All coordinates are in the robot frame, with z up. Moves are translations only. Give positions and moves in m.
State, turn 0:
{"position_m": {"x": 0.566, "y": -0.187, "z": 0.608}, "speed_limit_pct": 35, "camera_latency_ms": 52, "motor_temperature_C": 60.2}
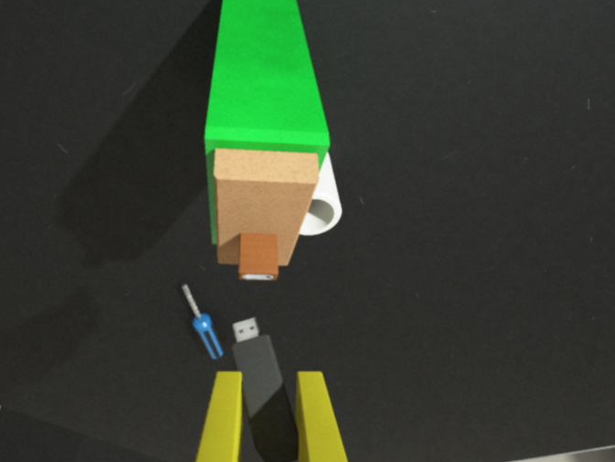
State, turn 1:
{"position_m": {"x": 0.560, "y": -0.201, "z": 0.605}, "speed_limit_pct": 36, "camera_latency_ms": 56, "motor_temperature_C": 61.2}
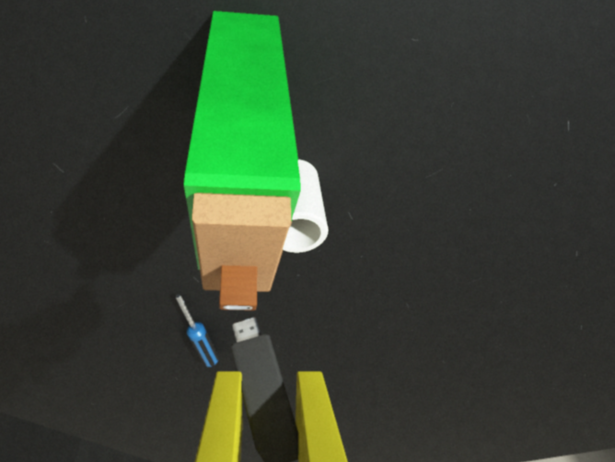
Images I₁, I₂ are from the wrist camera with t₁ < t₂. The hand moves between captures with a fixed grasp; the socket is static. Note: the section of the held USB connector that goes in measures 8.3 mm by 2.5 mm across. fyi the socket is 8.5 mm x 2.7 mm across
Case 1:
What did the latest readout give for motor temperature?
61.2 C

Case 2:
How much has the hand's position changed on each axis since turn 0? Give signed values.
{"x": -0.006, "y": -0.014, "z": -0.003}

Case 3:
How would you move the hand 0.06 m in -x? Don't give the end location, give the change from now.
{"x": -0.060, "y": 0.000, "z": 0.000}
